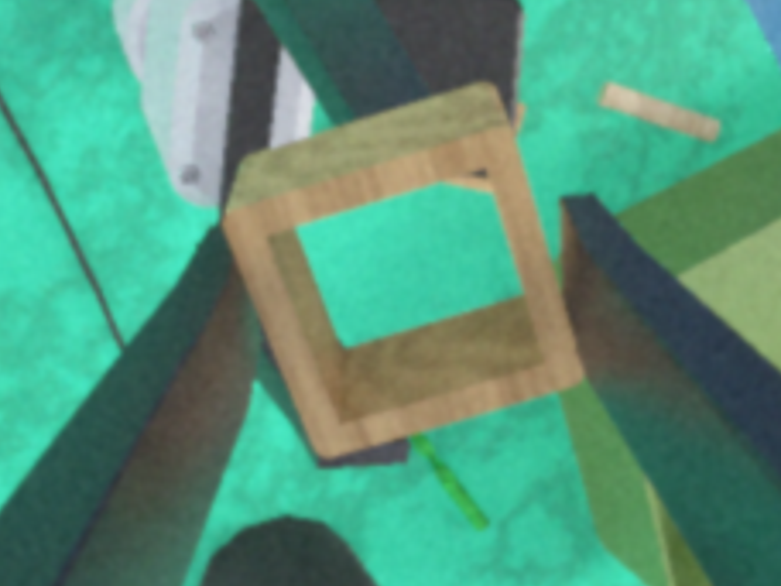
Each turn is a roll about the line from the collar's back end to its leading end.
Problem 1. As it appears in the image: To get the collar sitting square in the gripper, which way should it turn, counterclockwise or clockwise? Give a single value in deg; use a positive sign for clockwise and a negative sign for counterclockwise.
13
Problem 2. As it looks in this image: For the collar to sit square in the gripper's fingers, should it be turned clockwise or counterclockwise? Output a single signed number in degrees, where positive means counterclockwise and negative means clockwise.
-13
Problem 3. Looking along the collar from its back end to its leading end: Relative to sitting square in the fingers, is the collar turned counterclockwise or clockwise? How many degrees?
counterclockwise, 13°
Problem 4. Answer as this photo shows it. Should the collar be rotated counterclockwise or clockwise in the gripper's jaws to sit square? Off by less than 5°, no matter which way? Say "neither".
clockwise
